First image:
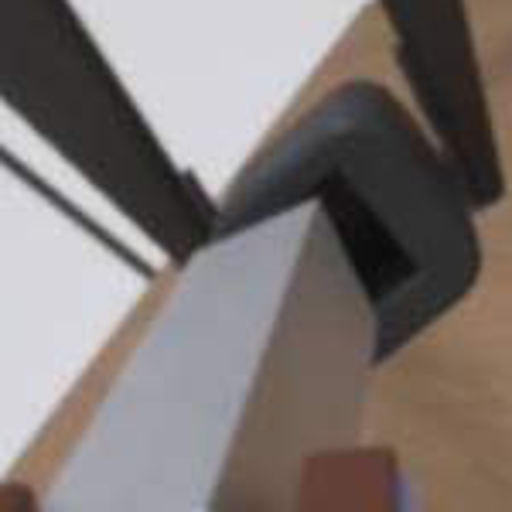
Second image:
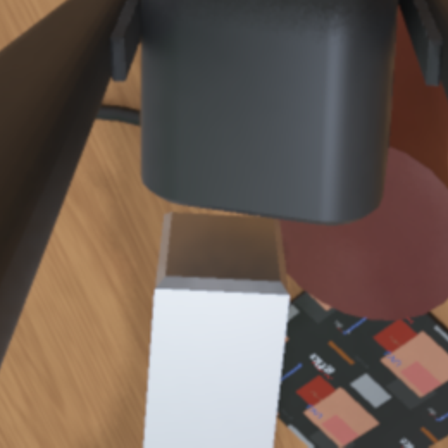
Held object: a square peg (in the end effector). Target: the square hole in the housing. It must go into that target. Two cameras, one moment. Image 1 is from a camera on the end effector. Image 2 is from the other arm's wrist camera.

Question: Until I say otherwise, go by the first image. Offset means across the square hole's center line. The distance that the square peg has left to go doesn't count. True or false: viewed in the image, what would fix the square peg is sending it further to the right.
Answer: True

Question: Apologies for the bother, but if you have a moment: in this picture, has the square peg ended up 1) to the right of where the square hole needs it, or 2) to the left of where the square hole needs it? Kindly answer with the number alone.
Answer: 2

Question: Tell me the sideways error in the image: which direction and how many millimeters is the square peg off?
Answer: Left, 5.2 mm

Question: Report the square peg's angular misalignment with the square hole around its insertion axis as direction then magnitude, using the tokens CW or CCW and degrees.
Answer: CW 15

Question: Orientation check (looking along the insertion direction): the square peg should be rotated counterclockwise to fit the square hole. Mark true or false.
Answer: True

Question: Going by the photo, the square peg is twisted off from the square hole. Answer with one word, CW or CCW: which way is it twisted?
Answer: CW

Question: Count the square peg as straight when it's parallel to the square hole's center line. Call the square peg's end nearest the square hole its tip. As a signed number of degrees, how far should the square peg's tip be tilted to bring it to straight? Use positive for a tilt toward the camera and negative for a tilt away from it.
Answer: -3°

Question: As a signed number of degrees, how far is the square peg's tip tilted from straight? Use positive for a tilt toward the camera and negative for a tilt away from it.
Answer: +3°

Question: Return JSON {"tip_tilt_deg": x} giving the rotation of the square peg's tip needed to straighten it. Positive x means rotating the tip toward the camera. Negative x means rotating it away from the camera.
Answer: {"tip_tilt_deg": -3}

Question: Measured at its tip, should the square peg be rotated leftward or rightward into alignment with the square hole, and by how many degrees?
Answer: Leftward, 2°
